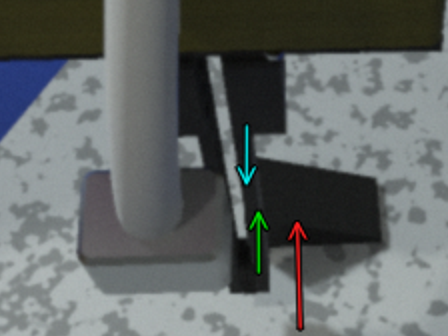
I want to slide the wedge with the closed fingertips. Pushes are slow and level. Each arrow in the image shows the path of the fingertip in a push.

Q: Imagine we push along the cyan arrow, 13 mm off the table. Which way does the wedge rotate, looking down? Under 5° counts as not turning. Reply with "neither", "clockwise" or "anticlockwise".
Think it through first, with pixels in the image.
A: The push goes from [246, 125] to [246, 183].
In the image, it goes mostly down.
The center of mass is at [296, 204]. Projected to the push's height, it's at [296, 196].
The push's line passes left of the center of mass.
Pushing down, left of the center of mass, turns it counterclockwise.
Answer: anticlockwise
